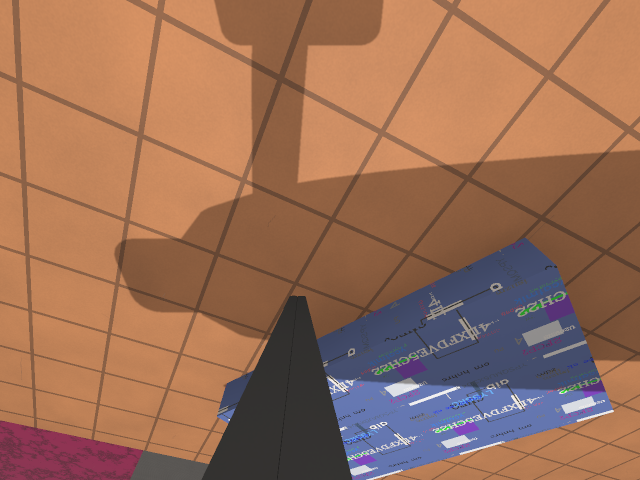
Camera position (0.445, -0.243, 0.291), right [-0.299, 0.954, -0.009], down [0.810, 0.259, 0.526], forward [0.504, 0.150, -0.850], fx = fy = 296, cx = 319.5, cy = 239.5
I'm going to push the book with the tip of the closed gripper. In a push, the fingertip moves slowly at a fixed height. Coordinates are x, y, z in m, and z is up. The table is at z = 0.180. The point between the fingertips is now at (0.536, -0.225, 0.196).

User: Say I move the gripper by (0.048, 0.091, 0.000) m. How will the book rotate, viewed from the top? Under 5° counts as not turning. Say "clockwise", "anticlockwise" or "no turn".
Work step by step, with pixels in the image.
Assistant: The push goes from (298, 302) to (432, 398).
In the image, it goes mostly right.
The center of mass is at (407, 396). Projected to the push's height, it's at (409, 406).
The push's line passes above the center of mass.
Pushing right, above the center of mass, turns it clockwise.
Answer: clockwise
